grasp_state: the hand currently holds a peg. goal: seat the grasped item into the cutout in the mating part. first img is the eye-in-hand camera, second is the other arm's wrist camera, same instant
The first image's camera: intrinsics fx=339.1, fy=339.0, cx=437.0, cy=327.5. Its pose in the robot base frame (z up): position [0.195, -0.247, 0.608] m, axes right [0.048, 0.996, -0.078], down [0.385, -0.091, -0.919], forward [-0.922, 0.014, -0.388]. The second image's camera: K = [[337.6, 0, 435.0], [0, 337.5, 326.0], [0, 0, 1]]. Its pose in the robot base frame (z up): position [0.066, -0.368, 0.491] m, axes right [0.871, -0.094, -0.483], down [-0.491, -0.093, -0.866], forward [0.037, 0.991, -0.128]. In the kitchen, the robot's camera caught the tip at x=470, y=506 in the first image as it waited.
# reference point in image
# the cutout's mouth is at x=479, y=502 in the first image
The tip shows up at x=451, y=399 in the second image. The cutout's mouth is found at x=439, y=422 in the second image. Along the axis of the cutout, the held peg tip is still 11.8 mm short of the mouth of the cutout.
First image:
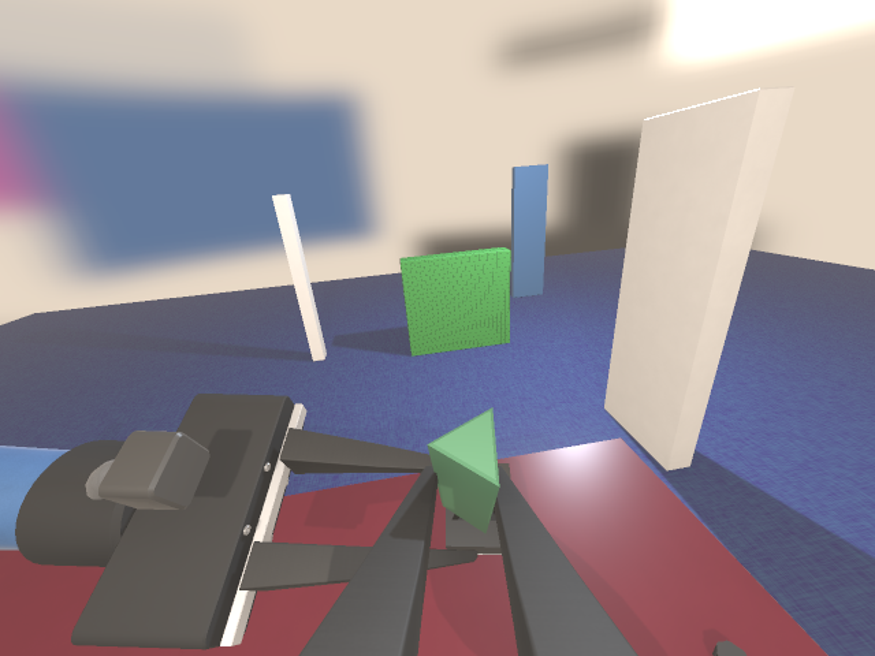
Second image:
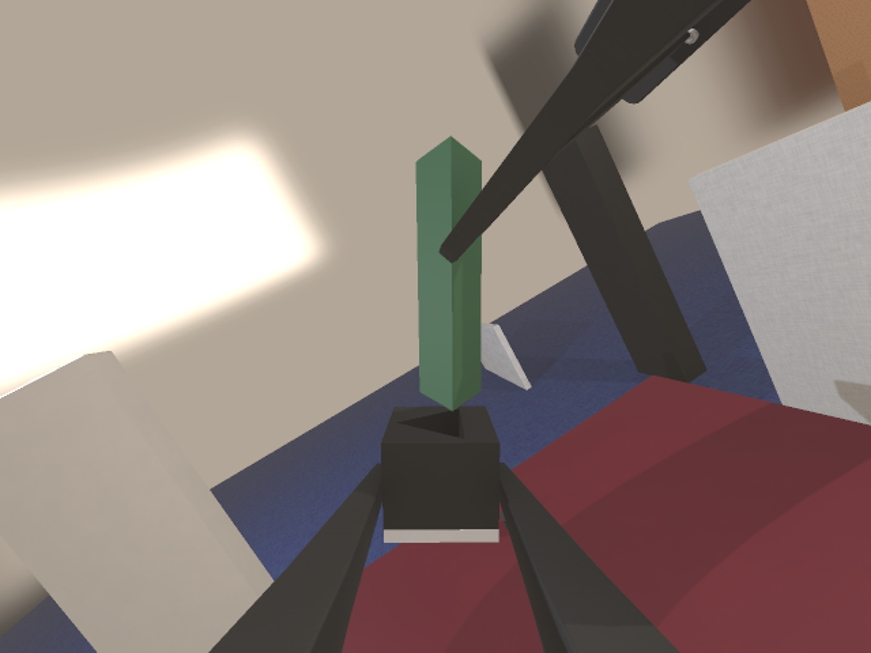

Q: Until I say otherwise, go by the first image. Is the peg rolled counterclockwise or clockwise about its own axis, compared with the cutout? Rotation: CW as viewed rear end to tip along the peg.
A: Clockwise
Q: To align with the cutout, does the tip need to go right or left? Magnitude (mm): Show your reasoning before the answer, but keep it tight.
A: Tip at x=470, y=506, cutout at x=479, y=502
Gap along the axis ≈ 11.8 mm
Pushed straight in, it lands at x=470, y=510
Its miss has a component of 9.8 px left
Scale that way ≈ 1.74 px/mm
Offset = 9.8 / 1.74 = 5.6 mm
So: Right, 5.6 mm
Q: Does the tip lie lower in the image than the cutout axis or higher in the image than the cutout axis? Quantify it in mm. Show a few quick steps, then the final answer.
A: Tip at x=470, y=506, cutout at x=479, y=502
Gap along the axis ≈ 11.8 mm
Pushed straight in, it lands at x=470, y=510
Its miss has a component of 8.6 px down in the image
Scale that way ≈ 1.92 px/mm
Offset = 8.6 / 1.92 = 4.5 mm
So: Lower, 4.5 mm
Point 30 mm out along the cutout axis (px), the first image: x=481, y=488
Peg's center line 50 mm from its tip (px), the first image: x=471, y=481
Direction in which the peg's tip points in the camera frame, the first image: [0.07, 0.63, 0.78]
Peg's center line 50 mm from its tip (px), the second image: x=450, y=275
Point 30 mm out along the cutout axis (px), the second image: x=439, y=353
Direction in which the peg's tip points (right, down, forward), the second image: [0.01, 0.99, 0.12]
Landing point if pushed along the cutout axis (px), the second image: x=451, y=427
